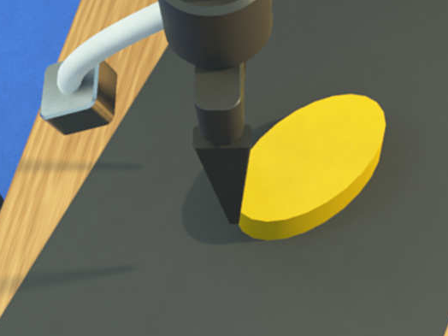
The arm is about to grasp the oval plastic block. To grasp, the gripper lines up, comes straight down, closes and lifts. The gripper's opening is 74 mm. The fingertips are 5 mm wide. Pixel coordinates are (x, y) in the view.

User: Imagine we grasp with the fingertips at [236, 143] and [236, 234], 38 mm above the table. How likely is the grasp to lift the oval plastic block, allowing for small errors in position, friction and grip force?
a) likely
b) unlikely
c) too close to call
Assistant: b
